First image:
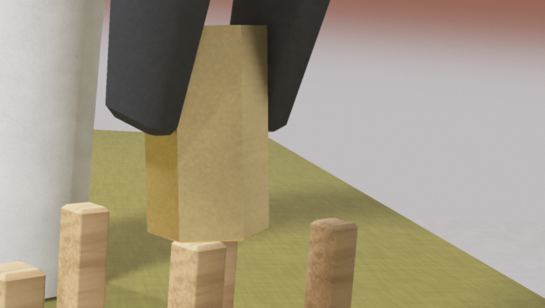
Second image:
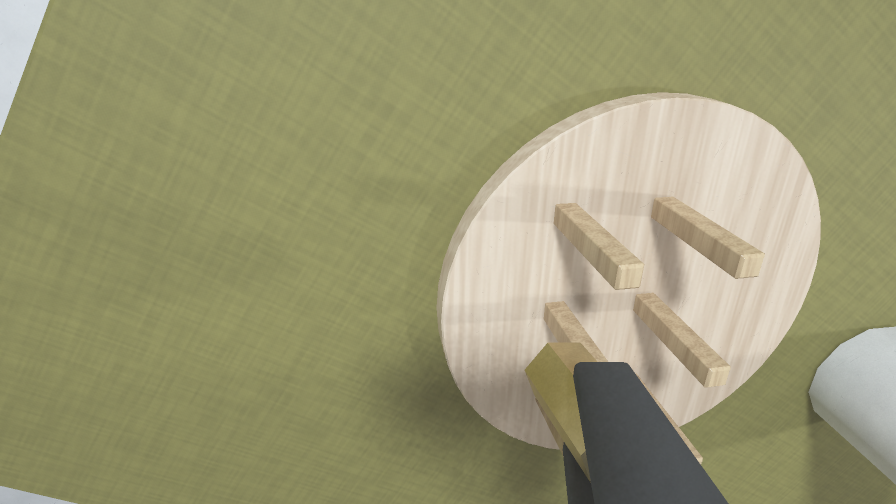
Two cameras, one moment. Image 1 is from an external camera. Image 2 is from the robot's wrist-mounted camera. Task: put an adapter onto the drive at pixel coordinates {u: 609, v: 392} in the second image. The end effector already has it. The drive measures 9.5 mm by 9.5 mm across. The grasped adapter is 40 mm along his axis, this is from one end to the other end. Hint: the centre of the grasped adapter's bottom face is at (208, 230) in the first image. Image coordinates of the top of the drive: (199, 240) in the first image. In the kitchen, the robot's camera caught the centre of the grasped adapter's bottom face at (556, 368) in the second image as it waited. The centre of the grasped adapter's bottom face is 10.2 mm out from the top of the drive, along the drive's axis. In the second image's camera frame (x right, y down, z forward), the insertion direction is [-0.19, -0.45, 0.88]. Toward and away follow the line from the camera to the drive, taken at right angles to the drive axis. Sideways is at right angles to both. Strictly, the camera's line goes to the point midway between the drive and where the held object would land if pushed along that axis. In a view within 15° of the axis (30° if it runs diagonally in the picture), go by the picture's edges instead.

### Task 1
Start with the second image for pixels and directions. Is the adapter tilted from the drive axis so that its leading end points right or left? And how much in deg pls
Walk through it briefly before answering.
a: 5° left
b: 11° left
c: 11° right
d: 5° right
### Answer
Leading end at (556, 368)
10 mm back along its center line: (570, 386)
If it were straight, that would be at (568, 388)
The difference has a component of 2.6 px right
At about 3.18 px/mm, that's 2.6 / 3.18 = 0.8 mm
Its back end leans asin(0.8 / 10) = 5° that way, so its leading end points left
Answer: a
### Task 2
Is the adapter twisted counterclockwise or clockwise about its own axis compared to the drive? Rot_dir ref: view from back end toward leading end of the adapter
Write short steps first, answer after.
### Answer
Across its leading end, its midline runs from (529, 382) to (584, 355)
Matched to the drive, that would run from (527, 373) to (584, 364)
So it's rolled about 21° counterclockwise
Answer: Counterclockwise
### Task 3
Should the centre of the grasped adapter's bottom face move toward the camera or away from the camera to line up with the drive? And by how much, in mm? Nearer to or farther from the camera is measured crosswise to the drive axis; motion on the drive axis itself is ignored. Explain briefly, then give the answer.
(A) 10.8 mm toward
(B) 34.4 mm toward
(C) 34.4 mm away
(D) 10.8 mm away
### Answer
The second image: leading end at (556, 368), drive at (609, 392)
The first image: leading end at (208, 230), drive at (199, 240)
Let g be the gap along the axis, d the offset away from the second image's camera, and s the offset to the right in the second image
s ≈ -11.2 mm
In the second image it looks -15.0 mm out along the axis: 0.75 g + 0.66 d + 0.02 s = -15.0
In the first image it looks 2.0 mm out along the axis: 0.97 g + 0.22 d + 0.06 s = 2.0
Solving: g = 10.6 mm, d = -34.4 mm
Answer: C
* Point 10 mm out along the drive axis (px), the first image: (202, 198)
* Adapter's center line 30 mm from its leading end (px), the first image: (205, 76)
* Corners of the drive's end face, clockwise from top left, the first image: (175, 239), (200, 235), (223, 242), (197, 246)
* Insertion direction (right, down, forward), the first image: [-0.07, 0.99, 0.13]
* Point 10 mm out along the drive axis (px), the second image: (622, 410)
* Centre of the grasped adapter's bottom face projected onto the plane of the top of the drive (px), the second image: (546, 350)
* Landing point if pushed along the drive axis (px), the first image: (205, 281)
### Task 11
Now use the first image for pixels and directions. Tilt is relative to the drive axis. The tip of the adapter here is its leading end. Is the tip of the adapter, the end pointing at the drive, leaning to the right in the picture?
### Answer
Yes
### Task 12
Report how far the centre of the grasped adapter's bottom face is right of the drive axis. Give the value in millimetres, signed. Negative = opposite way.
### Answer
1.8
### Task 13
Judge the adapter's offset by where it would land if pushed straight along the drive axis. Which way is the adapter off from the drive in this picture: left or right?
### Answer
right
